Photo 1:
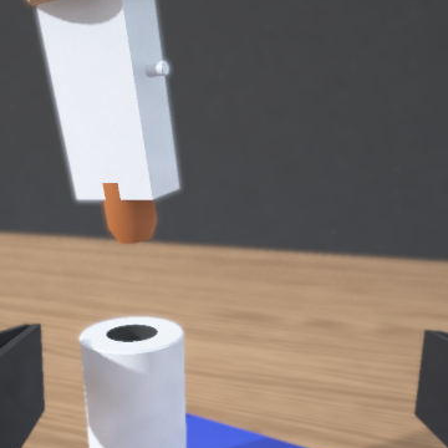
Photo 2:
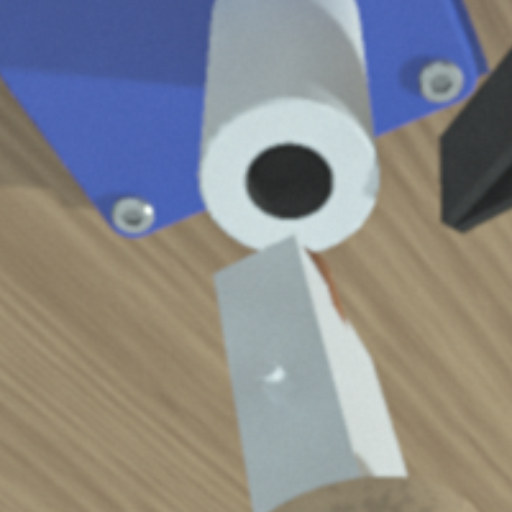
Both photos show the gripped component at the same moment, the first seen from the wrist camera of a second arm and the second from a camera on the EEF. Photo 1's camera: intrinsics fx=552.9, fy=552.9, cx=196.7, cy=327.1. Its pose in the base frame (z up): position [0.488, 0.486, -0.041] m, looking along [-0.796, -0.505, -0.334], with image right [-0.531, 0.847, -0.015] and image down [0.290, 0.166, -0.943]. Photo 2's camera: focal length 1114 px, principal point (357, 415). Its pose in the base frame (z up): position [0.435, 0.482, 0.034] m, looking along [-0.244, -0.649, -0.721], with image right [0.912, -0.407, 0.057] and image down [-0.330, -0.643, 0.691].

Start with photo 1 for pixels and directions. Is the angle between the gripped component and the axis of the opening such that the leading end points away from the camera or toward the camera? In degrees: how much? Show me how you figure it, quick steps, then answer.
If it were straight, the gripped component would be seen about 80° from end-on
It's seen about 76° from end-on
Its rear end leans 80 - 76 = 4° toward the camera, so its leading end points away from the camera
Final answer: Away, 4 degrees
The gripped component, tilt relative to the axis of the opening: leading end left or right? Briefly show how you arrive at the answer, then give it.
Leading end at (135, 239)
30 mm back along its center line: (106, 68)
If it were straight, that would be at (126, 68)
The difference has a component of 20.3 px left
At about 5.83 px/mm, that's 20.3 / 5.83 = 3.5 mm
Its rear end leans asin(3.5 / 30) = 7° that way, so its leading end points right
Final answer: Right
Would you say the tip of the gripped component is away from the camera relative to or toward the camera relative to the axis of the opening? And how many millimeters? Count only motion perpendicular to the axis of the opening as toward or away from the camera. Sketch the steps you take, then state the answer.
Photo 1: leading end at (135, 239), opening at (131, 332)
Photo 2: leading end at (283, 267), opening at (289, 182)
Let g be the gap along the axis, d the offset away from photo 1's camera, and s the offset to the right in photo 1
s ≈ 1.7 mm
In photo 1 it looks 18.0 mm out along the axis: 0.94 g + 0.34 d = 18.0
In photo 2 it looks 8.7 mm out along the axis: 0.53 g + 0.76 d - 0.37 s = 8.7
Solving: g = 19.7 mm, d = -1.4 mm
Final answer: Toward, 1.4 mm
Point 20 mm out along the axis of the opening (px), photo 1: (126, 236)
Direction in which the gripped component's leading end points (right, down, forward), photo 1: [0.12, 0.91, 0.41]
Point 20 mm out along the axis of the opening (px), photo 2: (292, 284)
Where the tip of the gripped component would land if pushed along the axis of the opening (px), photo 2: (281, 167)
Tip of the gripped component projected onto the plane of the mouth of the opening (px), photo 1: (140, 334)
